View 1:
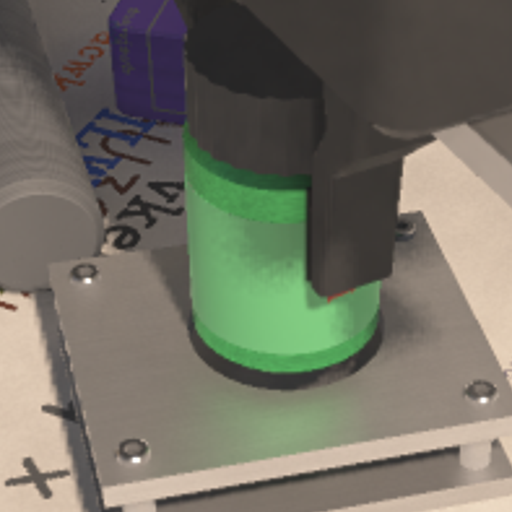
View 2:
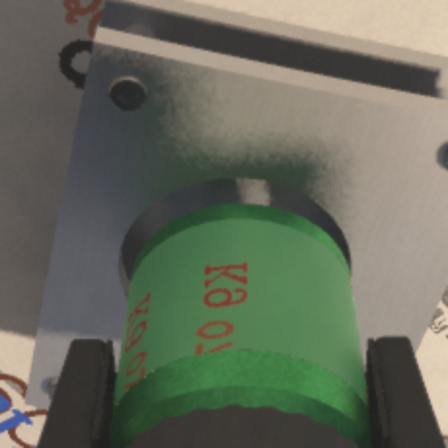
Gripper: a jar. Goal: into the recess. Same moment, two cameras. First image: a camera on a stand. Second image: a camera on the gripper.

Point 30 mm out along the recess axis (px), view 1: [285, 168]
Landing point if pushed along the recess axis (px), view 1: [286, 328]
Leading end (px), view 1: [286, 321]
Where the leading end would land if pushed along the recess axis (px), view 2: [240, 275]
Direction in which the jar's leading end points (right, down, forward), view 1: [-0.05, 0.69, 0.72]
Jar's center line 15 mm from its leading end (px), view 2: [240, 356]
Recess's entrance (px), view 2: [235, 272]
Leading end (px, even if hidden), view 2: [240, 282]
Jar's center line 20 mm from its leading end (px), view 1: [285, 218]
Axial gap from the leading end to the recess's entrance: 1.5 mm
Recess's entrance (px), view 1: [286, 325]
